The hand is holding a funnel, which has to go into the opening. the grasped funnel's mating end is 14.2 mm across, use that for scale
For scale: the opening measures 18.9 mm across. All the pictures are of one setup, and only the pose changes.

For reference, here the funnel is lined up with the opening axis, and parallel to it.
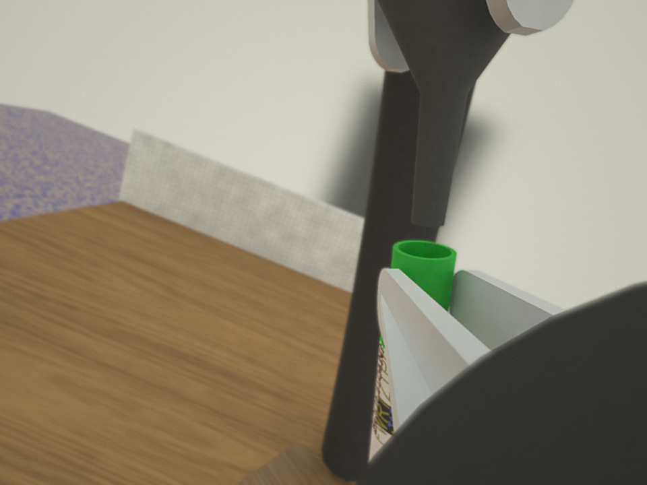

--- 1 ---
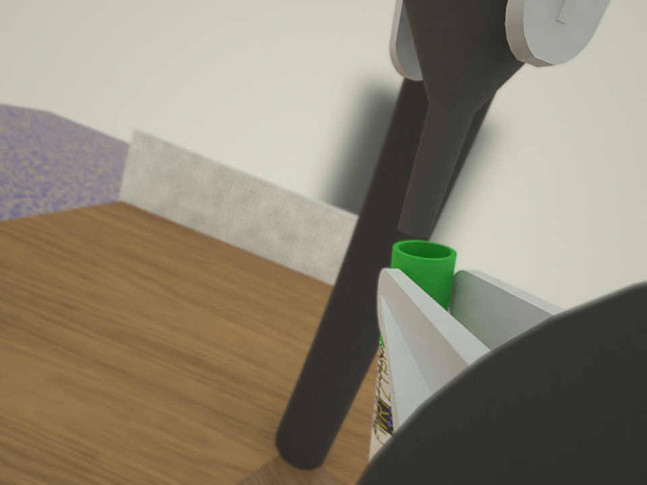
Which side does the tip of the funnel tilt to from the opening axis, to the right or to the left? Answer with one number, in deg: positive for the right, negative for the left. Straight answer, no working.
-10
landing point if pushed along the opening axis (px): (411, 248)

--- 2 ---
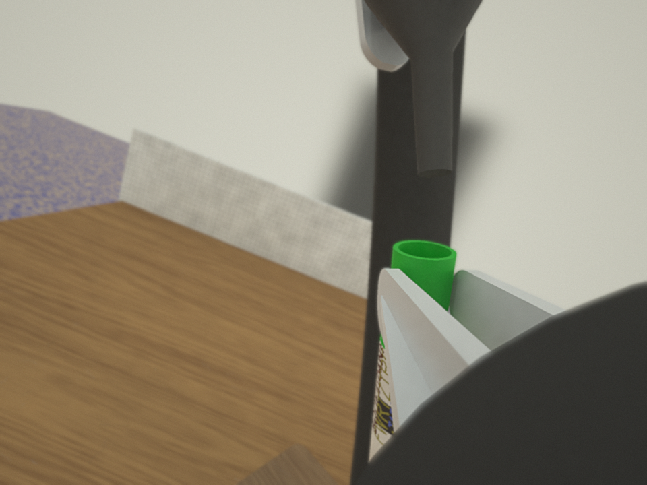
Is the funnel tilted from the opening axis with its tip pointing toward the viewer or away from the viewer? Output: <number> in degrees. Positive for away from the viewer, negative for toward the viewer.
-19
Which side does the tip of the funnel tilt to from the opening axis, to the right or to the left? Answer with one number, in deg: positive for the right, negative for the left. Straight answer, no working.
8
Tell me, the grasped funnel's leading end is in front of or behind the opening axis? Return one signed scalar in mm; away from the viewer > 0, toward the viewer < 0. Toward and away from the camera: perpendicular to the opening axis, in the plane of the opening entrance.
2.3
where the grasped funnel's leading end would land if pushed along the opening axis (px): (425, 247)

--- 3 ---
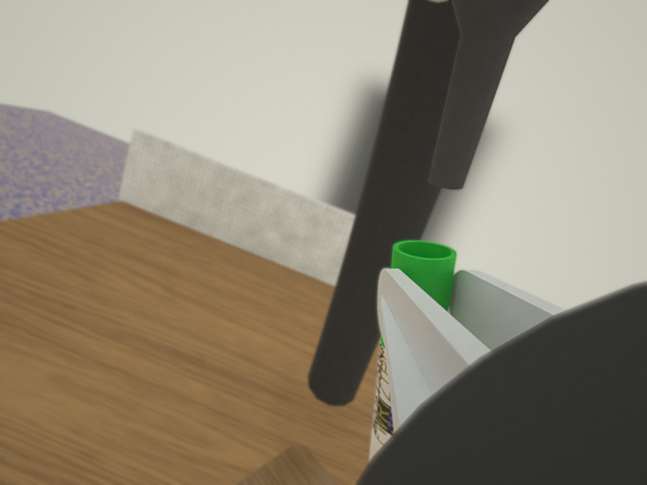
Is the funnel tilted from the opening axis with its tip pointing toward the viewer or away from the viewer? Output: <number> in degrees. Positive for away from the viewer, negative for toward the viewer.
9
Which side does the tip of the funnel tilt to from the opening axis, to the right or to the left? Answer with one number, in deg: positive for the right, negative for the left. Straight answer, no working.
-7
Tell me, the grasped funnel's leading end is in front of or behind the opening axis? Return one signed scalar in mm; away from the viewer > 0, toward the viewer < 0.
-1.8
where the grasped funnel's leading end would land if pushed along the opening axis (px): (436, 252)

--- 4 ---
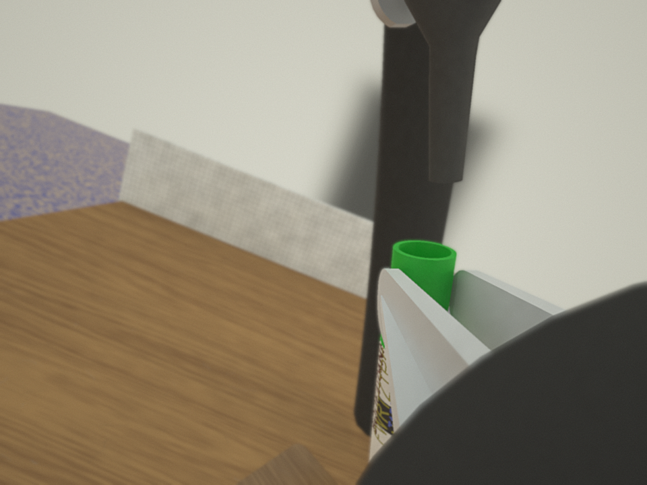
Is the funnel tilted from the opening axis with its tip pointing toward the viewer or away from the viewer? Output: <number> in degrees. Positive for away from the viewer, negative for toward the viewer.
6
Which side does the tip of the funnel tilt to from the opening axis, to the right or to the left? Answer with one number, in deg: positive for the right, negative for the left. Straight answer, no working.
4
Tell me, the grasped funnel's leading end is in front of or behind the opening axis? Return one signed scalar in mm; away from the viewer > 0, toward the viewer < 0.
6.1
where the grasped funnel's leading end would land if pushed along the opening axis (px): (436, 246)
